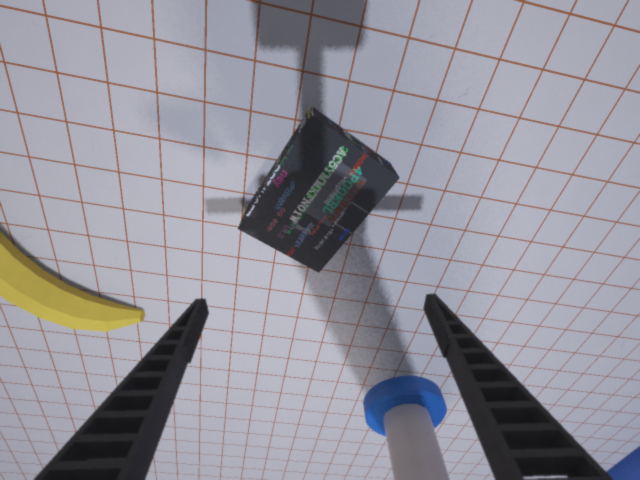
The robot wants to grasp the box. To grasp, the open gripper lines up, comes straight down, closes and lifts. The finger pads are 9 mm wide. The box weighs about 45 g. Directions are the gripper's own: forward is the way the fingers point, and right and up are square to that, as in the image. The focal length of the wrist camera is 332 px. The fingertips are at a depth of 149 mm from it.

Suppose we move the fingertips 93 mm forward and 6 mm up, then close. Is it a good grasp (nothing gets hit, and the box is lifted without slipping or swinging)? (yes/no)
yes

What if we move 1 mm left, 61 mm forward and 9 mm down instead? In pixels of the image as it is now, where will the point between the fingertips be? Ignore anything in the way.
[314, 246]

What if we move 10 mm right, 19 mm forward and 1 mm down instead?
[336, 279]
